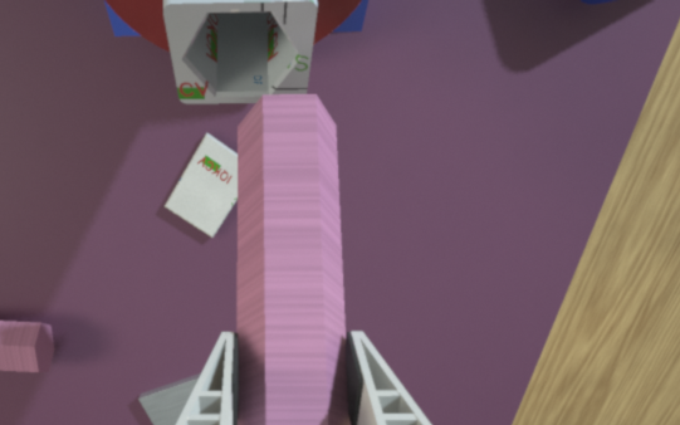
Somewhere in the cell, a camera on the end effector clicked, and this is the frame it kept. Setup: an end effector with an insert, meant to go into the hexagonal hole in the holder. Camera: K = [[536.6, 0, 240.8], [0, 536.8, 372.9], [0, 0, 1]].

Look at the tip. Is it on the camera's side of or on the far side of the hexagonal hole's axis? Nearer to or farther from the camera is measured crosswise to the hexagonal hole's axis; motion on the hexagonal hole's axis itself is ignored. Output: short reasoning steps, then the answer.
Tip at (286, 125), hexagonal hole at (241, 58)
Gap along the axis ≈ 8.8 mm
Pushed straight in, it lands at (286, 99)
Its miss has a component of 42.6 px away from the camera
Scale that way ≈ 2.83 px/mm
Offset = 42.6 / 2.83 = 15.1 mm
Answer: Far side
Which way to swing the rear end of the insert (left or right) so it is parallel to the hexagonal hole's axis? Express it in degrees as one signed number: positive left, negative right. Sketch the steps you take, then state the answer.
Tip at (286, 125)
50 mm back along its center line: (290, 292)
If it were straight, that would be at (290, 292)
The difference has a component of 0.0 px right
At about 3.88 px/mm, that's 0.0 / 3.88 = 0.0 mm
Its rear end leans asin(0.0 / 50) = 0° that way
Answer: 0
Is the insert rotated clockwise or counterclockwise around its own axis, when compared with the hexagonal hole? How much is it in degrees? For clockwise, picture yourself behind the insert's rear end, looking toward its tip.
0°
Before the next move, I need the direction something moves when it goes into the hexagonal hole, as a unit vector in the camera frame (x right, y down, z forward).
[0.00, -0.97, 0.24]
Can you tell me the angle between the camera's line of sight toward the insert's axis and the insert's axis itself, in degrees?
52
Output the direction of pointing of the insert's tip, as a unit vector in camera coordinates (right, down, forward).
[0.00, -0.97, 0.24]
